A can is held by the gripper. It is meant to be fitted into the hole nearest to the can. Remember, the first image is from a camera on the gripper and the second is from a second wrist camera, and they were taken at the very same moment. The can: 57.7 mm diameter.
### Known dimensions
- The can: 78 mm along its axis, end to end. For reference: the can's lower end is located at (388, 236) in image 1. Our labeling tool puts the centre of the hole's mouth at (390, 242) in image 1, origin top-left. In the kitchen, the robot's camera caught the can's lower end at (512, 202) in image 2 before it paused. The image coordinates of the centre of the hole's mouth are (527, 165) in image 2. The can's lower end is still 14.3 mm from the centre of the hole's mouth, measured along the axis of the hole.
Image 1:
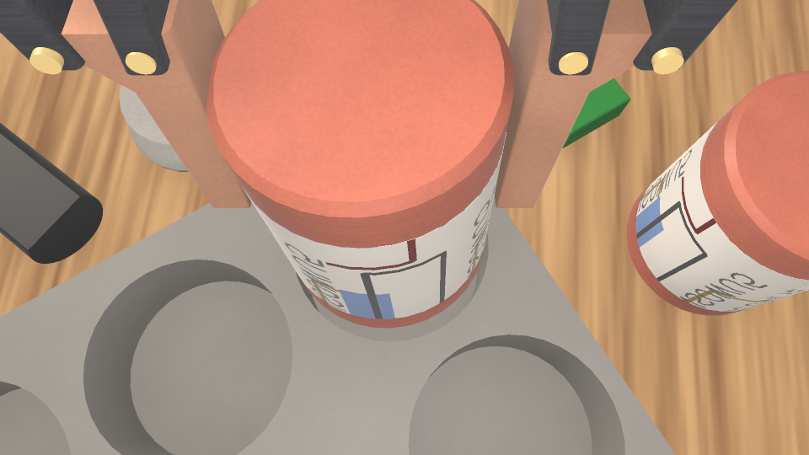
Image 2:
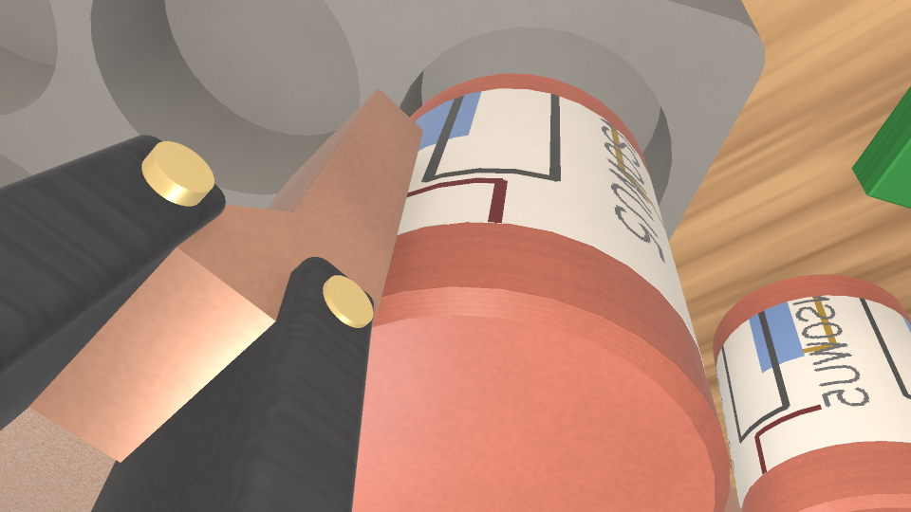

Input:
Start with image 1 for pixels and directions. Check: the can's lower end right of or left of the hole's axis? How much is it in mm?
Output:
0 mm
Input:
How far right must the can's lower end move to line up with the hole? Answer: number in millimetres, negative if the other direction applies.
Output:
0
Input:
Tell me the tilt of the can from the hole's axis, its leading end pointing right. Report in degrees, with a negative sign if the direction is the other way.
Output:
2.1
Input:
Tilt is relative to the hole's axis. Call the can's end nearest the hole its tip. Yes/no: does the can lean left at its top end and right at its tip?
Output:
yes
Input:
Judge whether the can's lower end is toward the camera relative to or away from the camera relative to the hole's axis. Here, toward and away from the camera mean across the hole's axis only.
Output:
Toward
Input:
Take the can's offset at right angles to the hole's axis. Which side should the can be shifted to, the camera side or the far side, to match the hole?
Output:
The far side, 2 mm.
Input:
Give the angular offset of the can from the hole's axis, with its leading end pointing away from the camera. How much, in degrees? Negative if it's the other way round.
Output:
-6.7
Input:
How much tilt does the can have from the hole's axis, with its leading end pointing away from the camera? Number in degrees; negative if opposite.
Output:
-6.7
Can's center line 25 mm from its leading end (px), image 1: (381, 199)
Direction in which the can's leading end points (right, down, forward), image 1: [0.05, 0.40, 0.91]
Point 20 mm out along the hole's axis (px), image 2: (518, 212)
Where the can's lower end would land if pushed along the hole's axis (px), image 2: (519, 169)
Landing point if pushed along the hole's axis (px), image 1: (389, 248)
